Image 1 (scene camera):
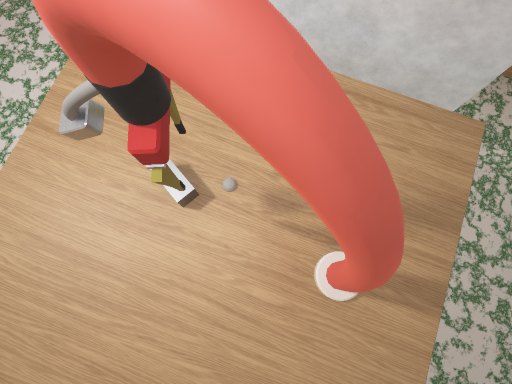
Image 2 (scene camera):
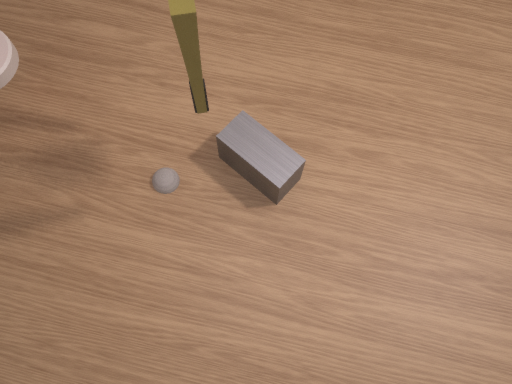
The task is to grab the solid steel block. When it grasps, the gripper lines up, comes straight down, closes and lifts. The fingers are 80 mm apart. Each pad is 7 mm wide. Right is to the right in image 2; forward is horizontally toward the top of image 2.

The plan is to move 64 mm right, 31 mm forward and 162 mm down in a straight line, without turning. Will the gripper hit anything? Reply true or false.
true
